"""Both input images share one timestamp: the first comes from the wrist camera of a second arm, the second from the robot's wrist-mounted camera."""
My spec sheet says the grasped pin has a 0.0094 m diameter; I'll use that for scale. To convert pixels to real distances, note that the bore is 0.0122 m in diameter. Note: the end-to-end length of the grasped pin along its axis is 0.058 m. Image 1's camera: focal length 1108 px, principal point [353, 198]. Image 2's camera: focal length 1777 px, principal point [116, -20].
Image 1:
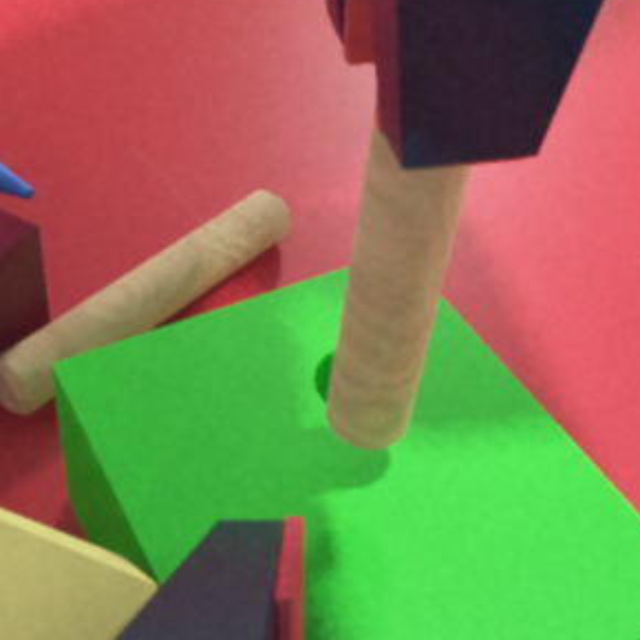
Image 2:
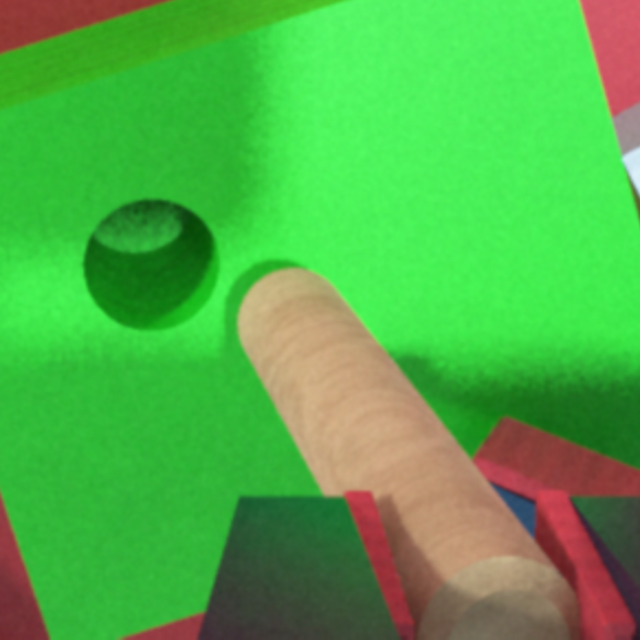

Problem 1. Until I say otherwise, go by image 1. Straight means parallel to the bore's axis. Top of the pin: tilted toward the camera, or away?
Toward
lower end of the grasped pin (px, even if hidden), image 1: [365, 422]
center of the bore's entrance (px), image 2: [151, 265]
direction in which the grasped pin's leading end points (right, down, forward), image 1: [-0.12, 0.76, 0.64]
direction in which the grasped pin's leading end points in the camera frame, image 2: [-0.11, -0.12, 0.99]
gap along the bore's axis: 5.9 mm
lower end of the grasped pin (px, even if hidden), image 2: [289, 317]
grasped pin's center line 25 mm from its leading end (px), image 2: [359, 424]
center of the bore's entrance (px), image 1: [362, 380]
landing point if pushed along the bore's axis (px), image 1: [361, 456]
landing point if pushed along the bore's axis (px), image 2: [279, 294]
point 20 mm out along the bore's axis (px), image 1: [377, 257]
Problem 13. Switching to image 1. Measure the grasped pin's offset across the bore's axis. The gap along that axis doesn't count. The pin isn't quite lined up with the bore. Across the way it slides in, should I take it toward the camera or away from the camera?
away
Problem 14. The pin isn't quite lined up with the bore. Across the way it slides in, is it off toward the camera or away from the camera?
toward
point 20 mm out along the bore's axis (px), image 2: [169, 345]
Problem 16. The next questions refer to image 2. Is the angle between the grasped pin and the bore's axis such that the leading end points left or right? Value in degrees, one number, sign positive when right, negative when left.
-4
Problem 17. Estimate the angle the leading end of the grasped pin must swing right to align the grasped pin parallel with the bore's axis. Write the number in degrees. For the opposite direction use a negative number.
4
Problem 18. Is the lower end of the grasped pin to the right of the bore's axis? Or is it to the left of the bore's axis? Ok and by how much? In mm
10.0 mm right
